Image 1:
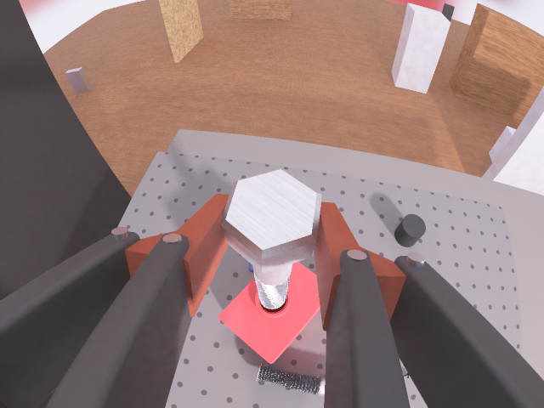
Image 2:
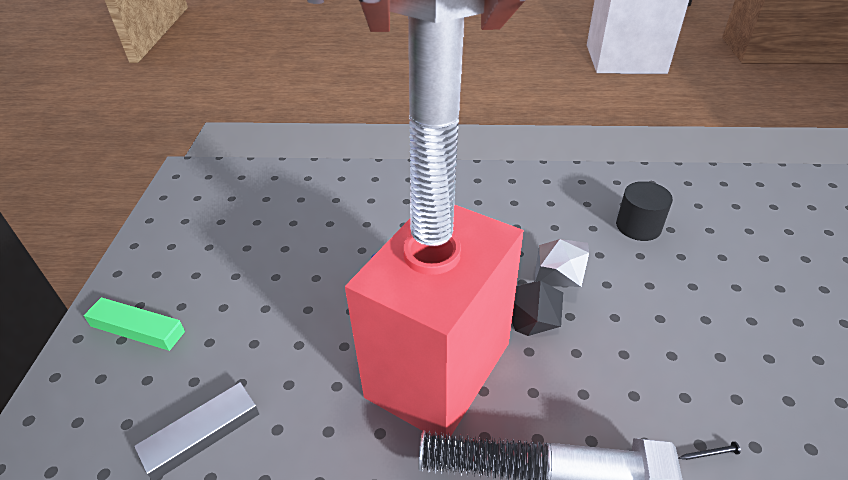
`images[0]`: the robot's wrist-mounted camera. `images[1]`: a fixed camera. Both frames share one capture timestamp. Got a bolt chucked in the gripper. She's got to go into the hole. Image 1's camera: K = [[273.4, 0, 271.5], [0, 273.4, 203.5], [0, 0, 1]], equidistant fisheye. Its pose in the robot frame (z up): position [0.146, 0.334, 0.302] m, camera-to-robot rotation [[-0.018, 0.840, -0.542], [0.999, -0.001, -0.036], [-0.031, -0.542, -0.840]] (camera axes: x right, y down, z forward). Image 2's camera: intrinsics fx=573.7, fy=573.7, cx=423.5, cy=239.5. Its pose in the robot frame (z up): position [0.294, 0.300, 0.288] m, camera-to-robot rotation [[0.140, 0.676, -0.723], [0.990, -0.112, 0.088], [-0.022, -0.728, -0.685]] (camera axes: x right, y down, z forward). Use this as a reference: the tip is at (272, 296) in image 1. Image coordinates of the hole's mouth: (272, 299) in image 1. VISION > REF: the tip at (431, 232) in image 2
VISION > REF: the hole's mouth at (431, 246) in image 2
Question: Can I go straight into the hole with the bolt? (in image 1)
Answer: Yes. It's lined up and straight, so guide it straight in.
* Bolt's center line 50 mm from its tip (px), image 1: (272, 274)
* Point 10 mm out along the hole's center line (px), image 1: (272, 296)
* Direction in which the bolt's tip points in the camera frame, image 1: [0.00, 0.55, 0.84]
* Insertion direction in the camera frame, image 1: [0.03, 0.54, 0.84]
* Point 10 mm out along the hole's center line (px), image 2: (431, 230)
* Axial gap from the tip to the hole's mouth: 8.8 mm
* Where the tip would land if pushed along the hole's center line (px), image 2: (431, 246)
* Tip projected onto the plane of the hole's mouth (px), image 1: (272, 298)
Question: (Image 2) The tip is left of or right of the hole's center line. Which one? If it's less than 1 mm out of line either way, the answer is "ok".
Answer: ok
